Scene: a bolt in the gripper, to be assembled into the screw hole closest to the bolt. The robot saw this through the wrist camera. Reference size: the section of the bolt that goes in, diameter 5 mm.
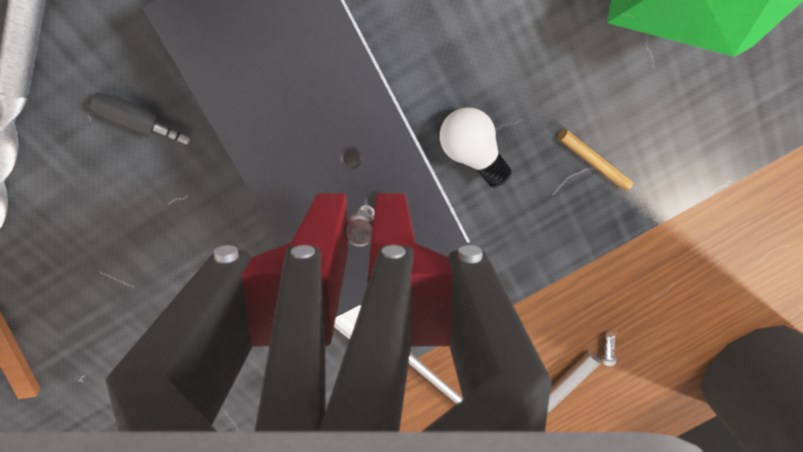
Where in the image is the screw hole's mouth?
[375, 201]
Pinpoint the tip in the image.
[366, 213]
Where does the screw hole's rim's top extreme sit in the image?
[375, 193]
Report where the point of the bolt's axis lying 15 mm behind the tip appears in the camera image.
[361, 226]
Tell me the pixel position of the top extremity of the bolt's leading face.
[365, 205]
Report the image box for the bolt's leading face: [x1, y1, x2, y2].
[357, 205, 374, 221]
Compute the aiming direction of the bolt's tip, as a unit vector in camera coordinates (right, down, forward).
[0.02, -0.24, 0.97]
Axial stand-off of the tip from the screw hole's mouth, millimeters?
Can't tell exactly from nearly end-on: about 12 to 33 mm. A side view would help.
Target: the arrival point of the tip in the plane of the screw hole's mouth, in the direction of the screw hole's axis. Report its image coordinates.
[371, 198]
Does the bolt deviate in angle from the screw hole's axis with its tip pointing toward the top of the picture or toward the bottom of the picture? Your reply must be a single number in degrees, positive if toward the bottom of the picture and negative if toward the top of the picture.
-2
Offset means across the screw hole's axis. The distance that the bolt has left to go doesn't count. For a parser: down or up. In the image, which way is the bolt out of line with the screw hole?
up
